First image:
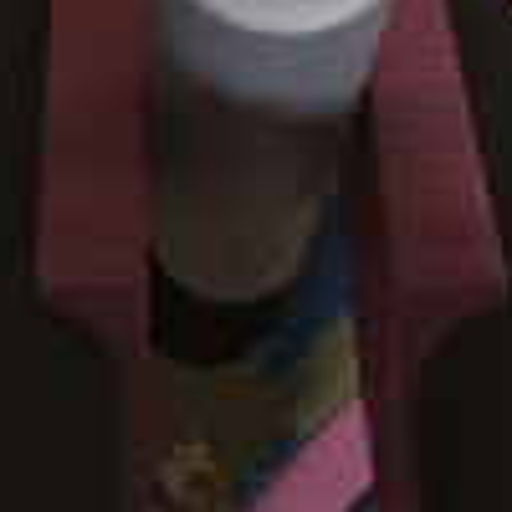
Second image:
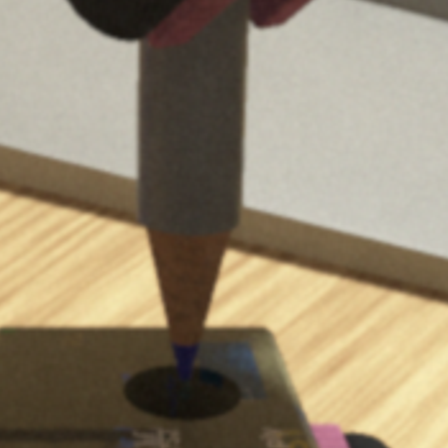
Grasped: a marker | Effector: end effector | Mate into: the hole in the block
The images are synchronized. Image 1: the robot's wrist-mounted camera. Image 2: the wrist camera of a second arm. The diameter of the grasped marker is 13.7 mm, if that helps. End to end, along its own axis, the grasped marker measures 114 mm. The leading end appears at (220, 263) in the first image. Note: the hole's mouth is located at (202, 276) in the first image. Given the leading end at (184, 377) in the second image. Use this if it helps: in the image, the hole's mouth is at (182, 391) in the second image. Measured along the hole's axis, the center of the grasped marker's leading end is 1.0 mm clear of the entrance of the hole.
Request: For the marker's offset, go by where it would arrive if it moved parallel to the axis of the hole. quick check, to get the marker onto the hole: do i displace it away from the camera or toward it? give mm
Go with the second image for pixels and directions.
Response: toward the camera, 1.8 mm
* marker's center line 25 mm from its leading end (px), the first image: (229, 208)
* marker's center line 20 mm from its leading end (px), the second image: (188, 236)
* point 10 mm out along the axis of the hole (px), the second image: (183, 321)
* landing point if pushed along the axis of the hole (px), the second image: (184, 385)
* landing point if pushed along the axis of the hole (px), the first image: (219, 265)
